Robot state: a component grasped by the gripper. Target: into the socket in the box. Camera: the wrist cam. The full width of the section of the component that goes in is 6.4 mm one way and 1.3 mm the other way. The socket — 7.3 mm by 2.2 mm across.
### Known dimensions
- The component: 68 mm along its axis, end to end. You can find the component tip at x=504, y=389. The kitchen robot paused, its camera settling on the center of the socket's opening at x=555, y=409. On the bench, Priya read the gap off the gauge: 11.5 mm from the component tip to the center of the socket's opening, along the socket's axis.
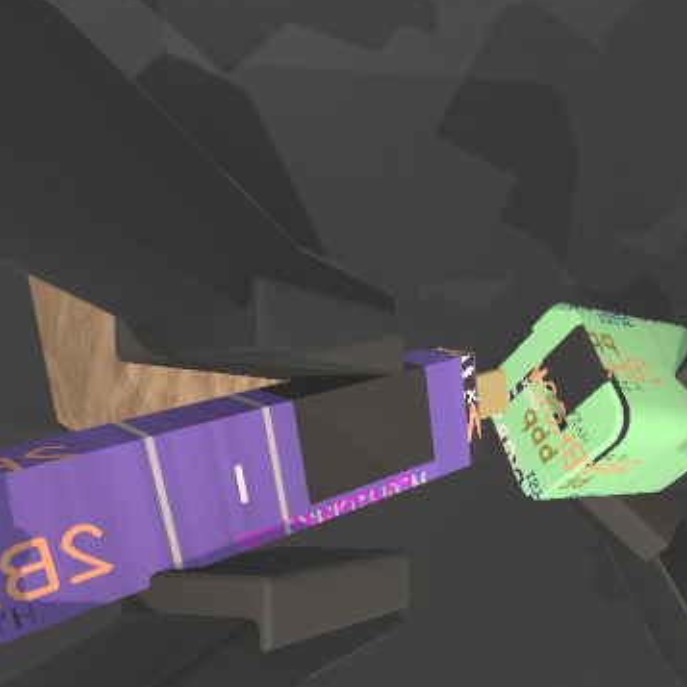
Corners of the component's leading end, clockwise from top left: x=500, y=367, x=505, y=369, x=508, y=410, x=502, y=409
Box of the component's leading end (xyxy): [500, 367, 508, 410]
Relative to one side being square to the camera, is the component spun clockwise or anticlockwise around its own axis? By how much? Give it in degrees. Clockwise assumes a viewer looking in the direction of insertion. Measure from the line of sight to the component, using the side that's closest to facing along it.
Clockwise, 21 degrees
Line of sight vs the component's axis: 50 degrees
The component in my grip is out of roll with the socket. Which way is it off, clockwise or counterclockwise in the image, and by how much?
Clockwise, by 44°.
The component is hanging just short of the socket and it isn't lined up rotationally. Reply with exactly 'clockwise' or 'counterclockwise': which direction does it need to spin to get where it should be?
counterclockwise
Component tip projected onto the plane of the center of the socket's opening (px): x=558, y=393
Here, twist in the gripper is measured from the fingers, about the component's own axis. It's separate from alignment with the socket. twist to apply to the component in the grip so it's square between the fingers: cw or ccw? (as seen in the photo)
ccw
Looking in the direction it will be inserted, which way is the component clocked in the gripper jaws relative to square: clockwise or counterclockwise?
Clockwise
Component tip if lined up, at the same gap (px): x=501, y=406
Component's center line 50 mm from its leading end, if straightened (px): x=142, y=363
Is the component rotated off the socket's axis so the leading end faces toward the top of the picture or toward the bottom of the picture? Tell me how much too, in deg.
Up, 16 degrees
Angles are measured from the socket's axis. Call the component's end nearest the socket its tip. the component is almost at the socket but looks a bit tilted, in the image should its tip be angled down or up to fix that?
its tip should be angled down.
